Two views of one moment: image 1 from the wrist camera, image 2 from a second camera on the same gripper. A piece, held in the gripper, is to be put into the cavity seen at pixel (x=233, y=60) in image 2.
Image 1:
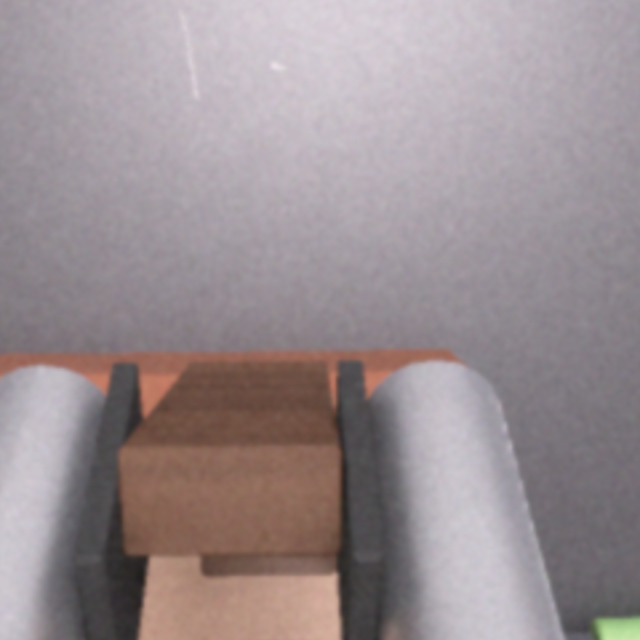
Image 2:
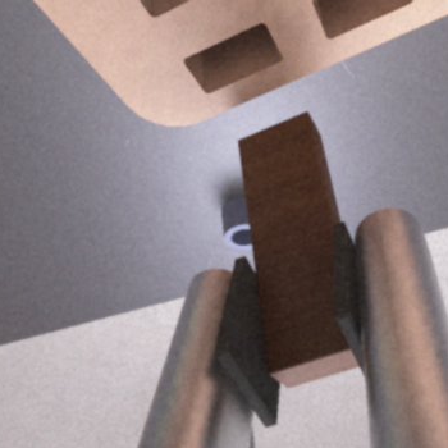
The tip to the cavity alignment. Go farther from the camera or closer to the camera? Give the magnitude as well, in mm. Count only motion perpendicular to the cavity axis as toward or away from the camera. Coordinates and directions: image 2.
closer, 18.9 mm
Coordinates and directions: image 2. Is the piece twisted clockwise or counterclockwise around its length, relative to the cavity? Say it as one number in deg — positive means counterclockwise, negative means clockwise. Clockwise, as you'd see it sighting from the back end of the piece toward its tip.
0.0
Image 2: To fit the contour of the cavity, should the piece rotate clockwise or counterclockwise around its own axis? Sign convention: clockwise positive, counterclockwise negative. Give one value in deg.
0.0
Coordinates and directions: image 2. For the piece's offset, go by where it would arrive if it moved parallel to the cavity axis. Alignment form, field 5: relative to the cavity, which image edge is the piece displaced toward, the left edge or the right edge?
Right edge
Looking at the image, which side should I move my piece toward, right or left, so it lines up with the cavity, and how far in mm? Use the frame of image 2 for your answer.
Left, 7.0 mm
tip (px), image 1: (258, 396)
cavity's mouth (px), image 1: (267, 541)
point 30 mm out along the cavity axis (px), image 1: (258, 614)
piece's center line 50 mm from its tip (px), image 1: (235, 481)
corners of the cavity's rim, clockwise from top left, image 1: (198, 507), (336, 506), (336, 576), (200, 576)
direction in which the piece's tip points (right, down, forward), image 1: [0.03, -0.24, 0.97]
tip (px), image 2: (279, 138)
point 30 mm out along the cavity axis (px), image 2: (249, 170)
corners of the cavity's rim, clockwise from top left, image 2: (181, 59), (264, 21), (284, 60), (206, 95)
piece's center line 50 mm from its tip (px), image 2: (315, 330)
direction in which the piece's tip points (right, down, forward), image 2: [-0.17, -0.86, 0.48]
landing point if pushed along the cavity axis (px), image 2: (277, 126)
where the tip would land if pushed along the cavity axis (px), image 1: (259, 391)
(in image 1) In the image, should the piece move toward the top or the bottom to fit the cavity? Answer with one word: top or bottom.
bottom
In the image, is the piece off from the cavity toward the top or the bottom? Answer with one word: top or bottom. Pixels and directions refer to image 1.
top
